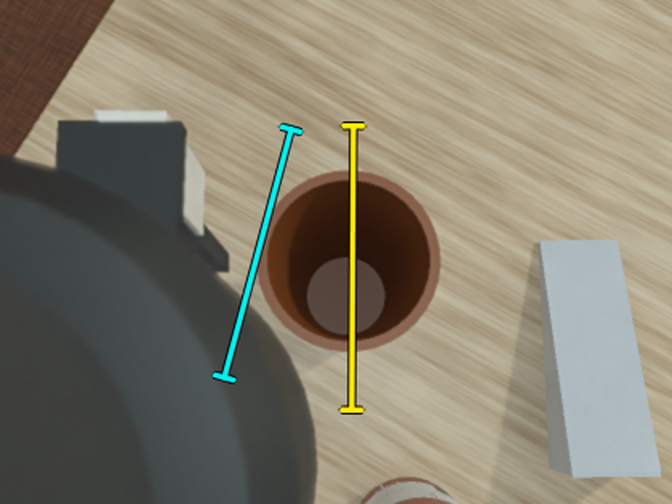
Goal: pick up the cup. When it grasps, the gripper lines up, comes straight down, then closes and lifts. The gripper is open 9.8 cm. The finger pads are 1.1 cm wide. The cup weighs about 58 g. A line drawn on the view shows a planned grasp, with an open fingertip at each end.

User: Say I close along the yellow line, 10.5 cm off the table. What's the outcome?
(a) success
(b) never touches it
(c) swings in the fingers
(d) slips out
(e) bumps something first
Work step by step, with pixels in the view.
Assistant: Open fingertips: (351, 409) and (353, 126)
Way in: clear.
The fingers overlap it by 0.2 cm from their tips.
Width at the pads: 6.1 cm
Once gripped, the pads press on it head-on.
Weight: about 58 g
Center of mass: (347, 281), 0.5 cm horizontally from the middle of where it's gripped
The pads can hold that.
Answer: a
